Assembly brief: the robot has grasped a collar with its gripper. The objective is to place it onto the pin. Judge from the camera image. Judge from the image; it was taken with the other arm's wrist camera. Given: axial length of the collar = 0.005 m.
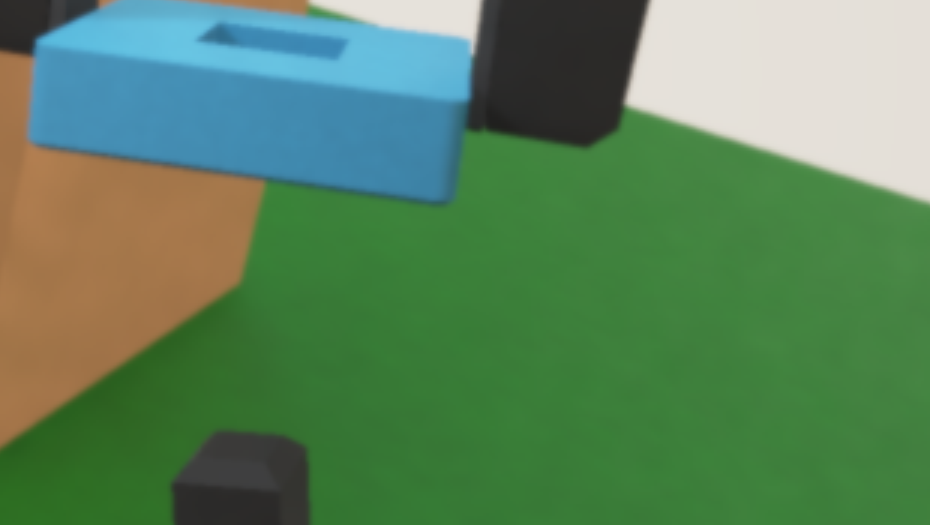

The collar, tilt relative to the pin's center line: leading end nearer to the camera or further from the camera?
Further

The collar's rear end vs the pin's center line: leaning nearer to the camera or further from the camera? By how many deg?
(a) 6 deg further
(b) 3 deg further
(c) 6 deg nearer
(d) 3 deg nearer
d

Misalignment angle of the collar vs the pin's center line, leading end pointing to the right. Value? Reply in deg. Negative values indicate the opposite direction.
-9

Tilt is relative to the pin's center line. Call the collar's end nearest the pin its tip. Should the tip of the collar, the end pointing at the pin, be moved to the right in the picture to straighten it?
Yes

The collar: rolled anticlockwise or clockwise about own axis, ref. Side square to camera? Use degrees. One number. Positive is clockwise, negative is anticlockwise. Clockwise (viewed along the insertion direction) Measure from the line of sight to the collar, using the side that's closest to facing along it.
7

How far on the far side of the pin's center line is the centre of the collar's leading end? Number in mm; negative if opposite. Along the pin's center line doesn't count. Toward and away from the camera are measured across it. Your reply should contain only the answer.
-1.9

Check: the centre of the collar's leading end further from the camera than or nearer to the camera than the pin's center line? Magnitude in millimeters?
1.9 mm nearer

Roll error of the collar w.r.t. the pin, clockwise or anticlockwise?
Anticlockwise

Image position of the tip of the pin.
(240, 445)

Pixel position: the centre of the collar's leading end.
(264, 132)

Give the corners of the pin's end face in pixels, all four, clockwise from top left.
(217, 429), (283, 434), (264, 462), (195, 457)

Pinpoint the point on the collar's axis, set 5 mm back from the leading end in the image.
(274, 48)

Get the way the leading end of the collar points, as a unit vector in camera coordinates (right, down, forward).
[-0.11, 0.98, 0.18]

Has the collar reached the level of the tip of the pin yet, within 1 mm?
No

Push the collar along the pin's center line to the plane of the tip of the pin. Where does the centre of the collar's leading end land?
(277, 456)
